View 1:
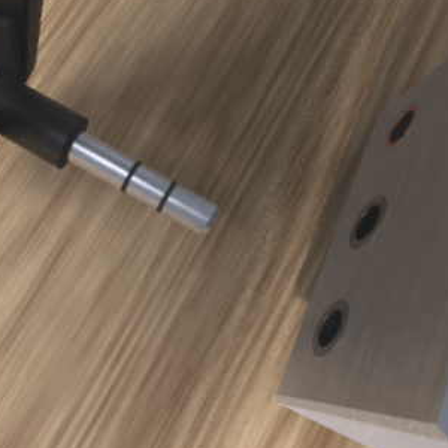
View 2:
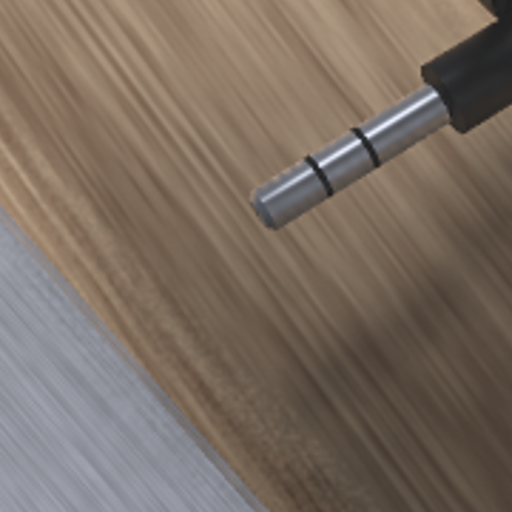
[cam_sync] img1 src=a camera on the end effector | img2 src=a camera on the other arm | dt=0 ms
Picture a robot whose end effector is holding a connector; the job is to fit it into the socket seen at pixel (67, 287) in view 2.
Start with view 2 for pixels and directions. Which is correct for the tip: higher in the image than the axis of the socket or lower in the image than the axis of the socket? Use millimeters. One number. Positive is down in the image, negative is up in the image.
+8.0
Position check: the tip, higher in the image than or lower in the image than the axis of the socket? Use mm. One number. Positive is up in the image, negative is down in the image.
-8.0
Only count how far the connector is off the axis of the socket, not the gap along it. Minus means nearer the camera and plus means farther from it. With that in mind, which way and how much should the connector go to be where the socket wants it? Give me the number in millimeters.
+3.4 mm
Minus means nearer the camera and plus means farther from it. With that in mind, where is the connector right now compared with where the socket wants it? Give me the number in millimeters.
-3.4 mm
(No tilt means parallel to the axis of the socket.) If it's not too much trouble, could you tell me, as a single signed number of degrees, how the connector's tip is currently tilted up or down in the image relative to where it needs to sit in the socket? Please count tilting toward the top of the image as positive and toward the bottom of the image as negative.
+7°
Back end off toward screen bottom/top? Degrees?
Toward screen bottom, 7°
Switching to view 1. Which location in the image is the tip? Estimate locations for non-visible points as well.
[212, 222]
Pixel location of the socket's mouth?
[329, 328]
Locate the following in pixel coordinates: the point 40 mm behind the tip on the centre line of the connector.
[29, 119]
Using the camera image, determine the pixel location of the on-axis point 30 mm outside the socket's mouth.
[168, 253]
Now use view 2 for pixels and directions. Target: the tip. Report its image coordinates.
[258, 214]
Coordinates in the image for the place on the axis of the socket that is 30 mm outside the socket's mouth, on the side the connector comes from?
[245, 146]
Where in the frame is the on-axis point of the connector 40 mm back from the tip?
[502, 63]
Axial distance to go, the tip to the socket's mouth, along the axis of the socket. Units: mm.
25.0 mm
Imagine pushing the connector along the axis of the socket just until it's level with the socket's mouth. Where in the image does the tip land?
[108, 334]
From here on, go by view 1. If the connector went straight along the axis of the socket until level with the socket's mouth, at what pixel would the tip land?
[345, 282]
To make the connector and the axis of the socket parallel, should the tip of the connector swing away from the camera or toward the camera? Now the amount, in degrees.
Away, 4°
